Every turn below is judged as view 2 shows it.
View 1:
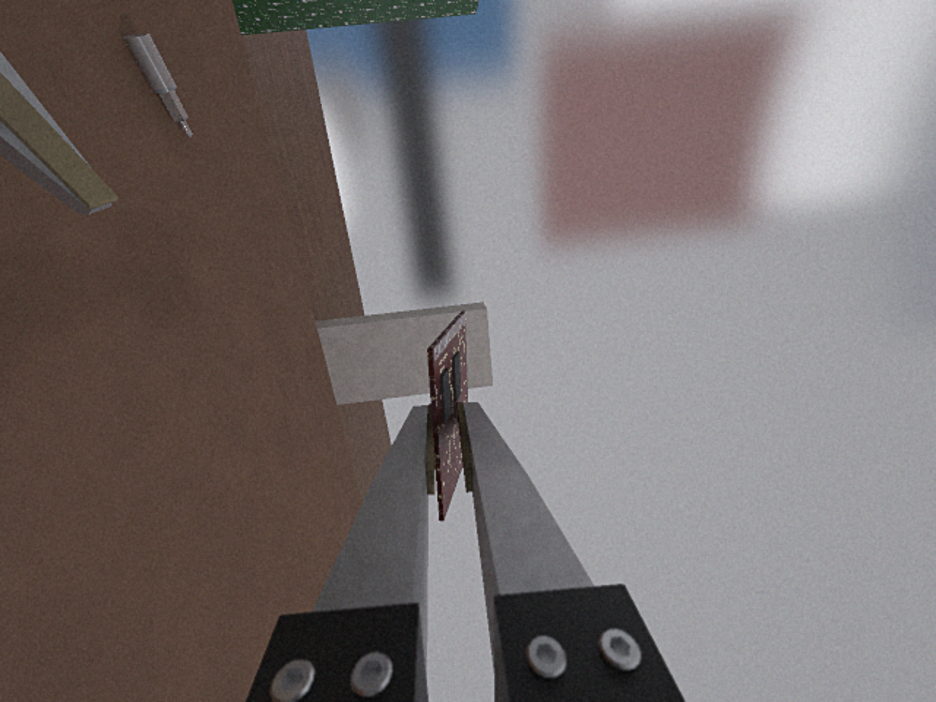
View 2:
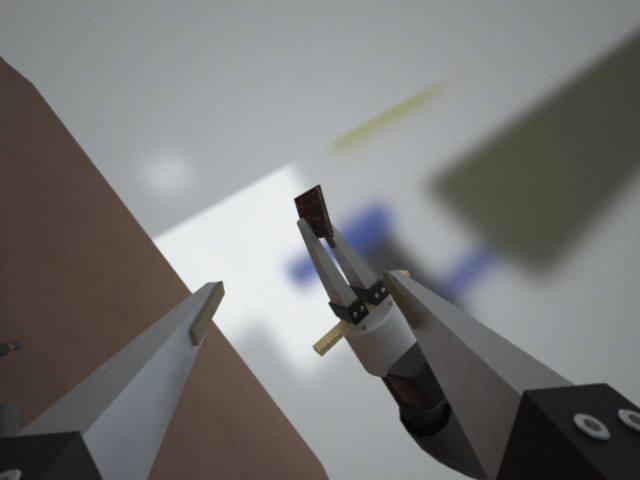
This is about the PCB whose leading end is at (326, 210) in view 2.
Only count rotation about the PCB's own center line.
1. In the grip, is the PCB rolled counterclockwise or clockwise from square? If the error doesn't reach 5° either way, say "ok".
clockwise
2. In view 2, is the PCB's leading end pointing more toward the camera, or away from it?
toward
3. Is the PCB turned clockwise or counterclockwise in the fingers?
clockwise
